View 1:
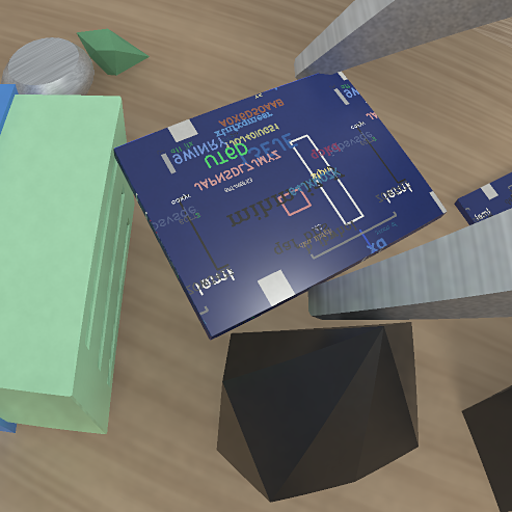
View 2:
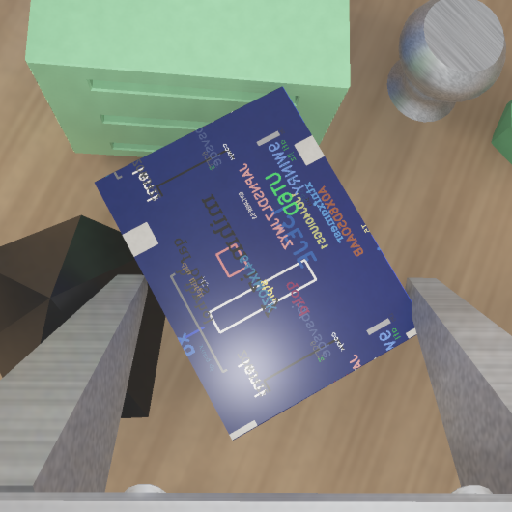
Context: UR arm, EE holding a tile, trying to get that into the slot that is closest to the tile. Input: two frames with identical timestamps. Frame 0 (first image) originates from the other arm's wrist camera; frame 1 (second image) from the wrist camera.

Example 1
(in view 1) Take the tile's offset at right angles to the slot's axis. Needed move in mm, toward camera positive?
-2.9 mm
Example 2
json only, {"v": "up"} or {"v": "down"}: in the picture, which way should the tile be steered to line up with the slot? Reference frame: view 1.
{"v": "down"}
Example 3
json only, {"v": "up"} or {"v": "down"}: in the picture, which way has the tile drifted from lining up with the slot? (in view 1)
{"v": "up"}
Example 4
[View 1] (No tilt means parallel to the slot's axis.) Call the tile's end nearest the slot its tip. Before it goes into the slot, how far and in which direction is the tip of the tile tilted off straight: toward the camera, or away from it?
14° toward the camera
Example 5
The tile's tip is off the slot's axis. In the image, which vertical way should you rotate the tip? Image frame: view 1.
Up
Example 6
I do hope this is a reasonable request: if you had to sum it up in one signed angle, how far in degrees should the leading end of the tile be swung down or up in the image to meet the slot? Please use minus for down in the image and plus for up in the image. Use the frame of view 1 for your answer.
+27°
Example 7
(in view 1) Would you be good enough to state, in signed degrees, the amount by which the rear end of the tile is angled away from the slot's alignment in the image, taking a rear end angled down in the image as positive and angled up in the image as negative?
-27°
